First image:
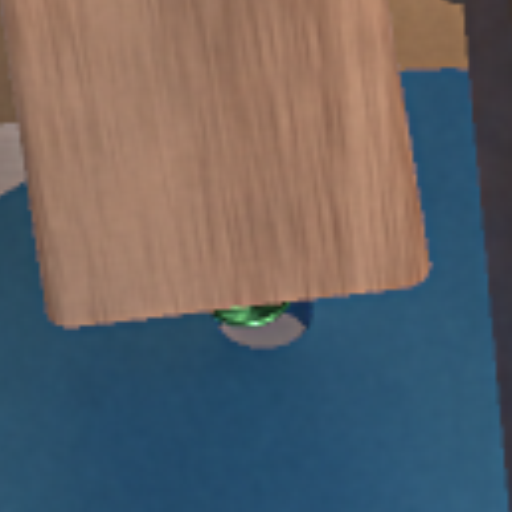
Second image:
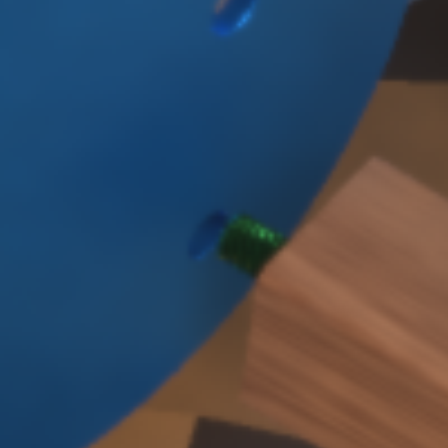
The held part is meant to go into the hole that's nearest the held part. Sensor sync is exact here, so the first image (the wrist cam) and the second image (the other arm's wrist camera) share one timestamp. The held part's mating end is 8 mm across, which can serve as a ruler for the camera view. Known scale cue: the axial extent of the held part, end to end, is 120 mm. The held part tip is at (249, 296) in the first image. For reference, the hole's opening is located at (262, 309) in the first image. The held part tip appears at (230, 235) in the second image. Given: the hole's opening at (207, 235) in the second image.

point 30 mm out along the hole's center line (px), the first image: (266, 32)
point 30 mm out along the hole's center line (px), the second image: (363, 353)
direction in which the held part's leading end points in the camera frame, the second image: [-0.77, -0.46, 0.44]
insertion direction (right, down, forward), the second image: [-0.68, -0.53, 0.50]
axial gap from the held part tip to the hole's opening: 3.4 mm
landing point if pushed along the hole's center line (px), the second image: (214, 222)
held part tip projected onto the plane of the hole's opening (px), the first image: (249, 325)
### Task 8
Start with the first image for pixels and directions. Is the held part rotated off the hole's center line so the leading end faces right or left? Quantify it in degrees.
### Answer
right, 7°
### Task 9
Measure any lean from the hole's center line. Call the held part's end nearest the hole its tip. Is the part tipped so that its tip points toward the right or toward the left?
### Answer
Its tip points toward the right.
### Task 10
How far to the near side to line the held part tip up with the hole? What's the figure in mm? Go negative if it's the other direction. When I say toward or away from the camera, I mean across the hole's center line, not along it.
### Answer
-1.9
